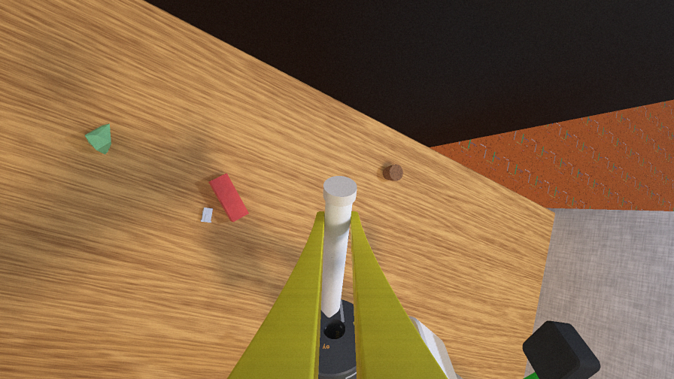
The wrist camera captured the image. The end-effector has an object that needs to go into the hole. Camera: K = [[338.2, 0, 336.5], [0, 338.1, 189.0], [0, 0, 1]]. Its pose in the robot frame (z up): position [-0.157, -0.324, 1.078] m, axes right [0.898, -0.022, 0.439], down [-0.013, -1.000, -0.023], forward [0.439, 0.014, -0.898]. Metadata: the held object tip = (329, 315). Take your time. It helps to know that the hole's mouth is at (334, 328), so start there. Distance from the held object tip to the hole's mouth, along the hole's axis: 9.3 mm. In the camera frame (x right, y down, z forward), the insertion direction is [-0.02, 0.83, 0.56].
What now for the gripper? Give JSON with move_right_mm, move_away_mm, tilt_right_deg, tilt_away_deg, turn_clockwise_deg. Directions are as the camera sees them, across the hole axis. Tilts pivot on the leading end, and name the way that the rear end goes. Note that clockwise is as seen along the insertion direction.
{"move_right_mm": 3.6, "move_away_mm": -3.9, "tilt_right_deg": -3, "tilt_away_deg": 5, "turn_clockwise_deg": 0}
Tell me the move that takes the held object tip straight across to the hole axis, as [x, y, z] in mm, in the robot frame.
[1.8, -2.4, 4.4]
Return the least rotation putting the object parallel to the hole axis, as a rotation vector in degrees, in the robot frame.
[-5, -1, 0]
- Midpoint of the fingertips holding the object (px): (337, 214)
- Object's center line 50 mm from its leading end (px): (333, 268)
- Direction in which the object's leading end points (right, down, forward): [-0.06, 0.78, 0.63]
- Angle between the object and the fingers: 83°
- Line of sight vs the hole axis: 33°
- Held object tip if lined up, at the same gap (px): (334, 320)
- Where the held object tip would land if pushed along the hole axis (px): (329, 323)
